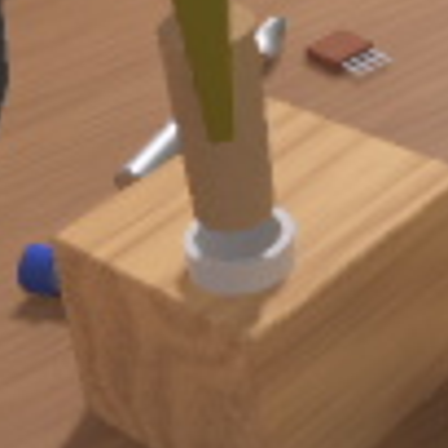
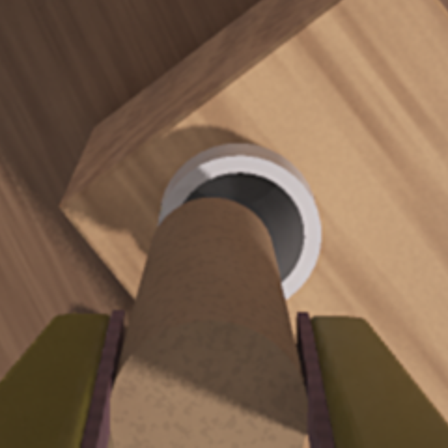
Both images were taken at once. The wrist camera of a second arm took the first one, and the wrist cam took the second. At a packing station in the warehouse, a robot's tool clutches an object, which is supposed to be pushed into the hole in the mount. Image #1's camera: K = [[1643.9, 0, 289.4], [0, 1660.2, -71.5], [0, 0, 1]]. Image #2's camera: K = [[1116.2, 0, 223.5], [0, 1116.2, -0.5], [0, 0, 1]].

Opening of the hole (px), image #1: [238, 233]
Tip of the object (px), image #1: [234, 208]
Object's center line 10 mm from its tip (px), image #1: [227, 165]
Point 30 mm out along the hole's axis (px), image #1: [217, 104]
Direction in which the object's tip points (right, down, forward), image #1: [0.12, 0.91, 0.41]
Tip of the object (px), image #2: [211, 257]
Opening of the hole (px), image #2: [239, 235]
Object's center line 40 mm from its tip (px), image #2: [209, 411]
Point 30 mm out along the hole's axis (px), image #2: [244, 328]
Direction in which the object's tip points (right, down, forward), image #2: [-0.01, -0.13, 0.99]
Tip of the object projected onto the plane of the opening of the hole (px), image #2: [211, 235]
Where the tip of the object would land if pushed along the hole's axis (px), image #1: [240, 244]
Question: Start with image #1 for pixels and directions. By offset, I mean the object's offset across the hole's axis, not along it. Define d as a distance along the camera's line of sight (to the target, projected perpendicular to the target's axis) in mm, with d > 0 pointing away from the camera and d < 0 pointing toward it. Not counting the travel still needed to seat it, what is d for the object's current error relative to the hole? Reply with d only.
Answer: -3.8
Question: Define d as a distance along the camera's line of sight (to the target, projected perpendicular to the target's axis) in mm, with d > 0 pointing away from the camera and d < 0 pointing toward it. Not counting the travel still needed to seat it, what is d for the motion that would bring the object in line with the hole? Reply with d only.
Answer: 3.8
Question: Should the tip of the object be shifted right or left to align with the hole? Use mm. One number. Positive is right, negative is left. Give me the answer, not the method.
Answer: -0.1
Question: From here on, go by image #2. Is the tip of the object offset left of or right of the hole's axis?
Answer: Left
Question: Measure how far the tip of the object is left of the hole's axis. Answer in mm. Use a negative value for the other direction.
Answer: 3.8
